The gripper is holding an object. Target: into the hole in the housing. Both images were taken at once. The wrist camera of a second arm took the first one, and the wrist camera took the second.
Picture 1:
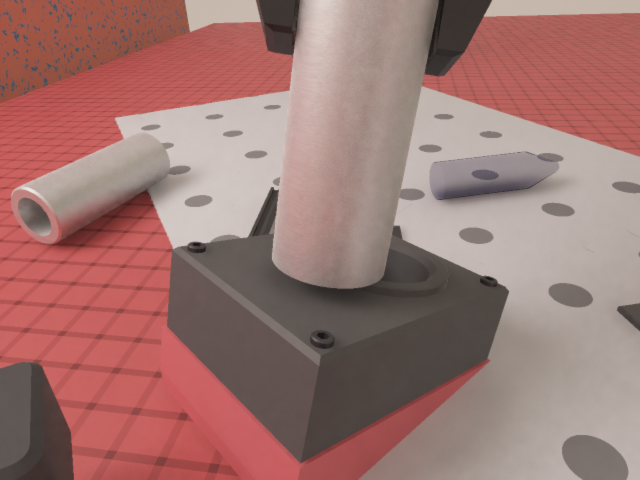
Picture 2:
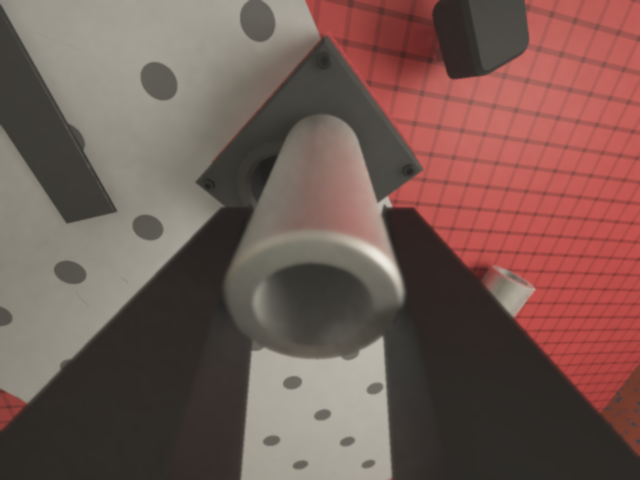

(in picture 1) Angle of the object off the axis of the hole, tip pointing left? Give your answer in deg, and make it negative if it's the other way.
-1
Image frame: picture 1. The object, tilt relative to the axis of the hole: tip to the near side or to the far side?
far side
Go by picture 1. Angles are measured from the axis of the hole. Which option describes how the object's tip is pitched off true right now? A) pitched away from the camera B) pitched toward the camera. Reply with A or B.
A
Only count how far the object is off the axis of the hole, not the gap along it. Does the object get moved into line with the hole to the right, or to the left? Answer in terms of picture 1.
right
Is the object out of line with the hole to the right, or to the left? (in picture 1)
left
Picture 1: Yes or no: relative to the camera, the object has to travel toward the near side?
No
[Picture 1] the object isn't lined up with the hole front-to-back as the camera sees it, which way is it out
forward, toward the camera
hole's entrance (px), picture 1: (380, 257)
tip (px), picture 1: (328, 261)
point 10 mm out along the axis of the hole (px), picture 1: (386, 230)
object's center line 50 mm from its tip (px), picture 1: (355, 87)
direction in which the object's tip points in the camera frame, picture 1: [-0.13, 0.92, 0.36]
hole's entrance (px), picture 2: (284, 190)
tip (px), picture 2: (321, 155)
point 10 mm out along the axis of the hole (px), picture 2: (281, 200)
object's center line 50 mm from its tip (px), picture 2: (319, 208)
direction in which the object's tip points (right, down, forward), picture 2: [0.00, -0.57, 0.82]
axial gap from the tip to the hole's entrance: 3 mm
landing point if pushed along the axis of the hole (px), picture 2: (322, 152)
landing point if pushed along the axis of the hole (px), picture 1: (326, 272)
